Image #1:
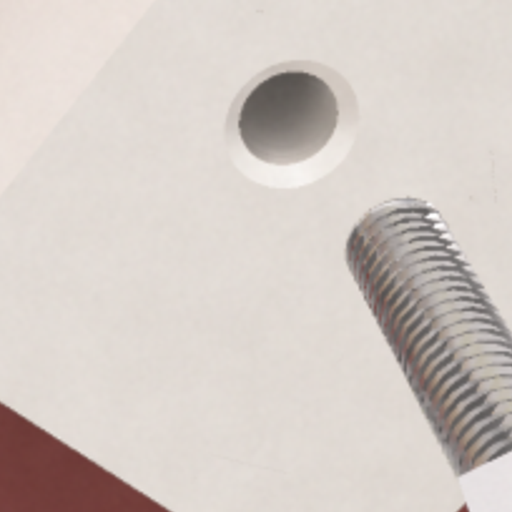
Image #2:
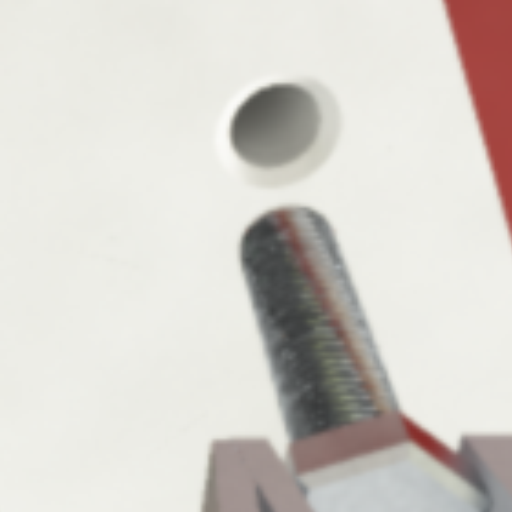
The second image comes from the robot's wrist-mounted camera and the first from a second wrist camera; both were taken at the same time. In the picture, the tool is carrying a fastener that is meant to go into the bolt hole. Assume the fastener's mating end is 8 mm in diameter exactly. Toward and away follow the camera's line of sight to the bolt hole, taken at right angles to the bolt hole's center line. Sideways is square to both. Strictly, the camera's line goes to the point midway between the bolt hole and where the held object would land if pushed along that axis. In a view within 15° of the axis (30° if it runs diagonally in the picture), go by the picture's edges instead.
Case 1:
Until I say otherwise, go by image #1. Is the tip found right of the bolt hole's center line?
Yes
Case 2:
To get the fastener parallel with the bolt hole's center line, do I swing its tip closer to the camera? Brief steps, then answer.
If it were straight, the fastener would be seen about 27° from end-on
It's seen about 35° from end-on
Its tail end leans 35 - 27 = 8° farther from the camera, so its tip points closer to the camera
Answer: No
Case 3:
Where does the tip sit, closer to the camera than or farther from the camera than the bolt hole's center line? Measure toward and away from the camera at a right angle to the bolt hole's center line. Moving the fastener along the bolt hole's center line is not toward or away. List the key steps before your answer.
Image #1: tip at (394, 240), bolt hole at (291, 124)
Image #2: tip at (286, 245), bolt hole at (278, 131)
Let g be the gap along the axis, d the offset away from image #1's camera, and s the offset to the right in image #1
s ≈ 2.3 mm
In image #1 it looks 11.6 mm out along the axis: 0.4 g + 0.92 d - 0.01 s = 11.6
In image #2 it looks 8.2 mm out along the axis: 0.45 g - 0.53 d + 0.72 s = 8.2
Solving: g = 19.5 mm, d = 4.2 mm
Answer: Farther
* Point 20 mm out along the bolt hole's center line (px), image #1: (343, 215)
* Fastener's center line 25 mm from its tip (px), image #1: (494, 421)
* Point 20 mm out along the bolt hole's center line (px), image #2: (343, 219)
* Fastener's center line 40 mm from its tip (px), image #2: (361, 477)
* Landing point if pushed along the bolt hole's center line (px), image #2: (228, 158)
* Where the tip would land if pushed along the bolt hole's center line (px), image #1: (340, 150)
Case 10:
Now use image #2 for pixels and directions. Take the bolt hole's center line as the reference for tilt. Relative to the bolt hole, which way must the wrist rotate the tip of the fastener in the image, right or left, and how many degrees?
Left, 8 degrees
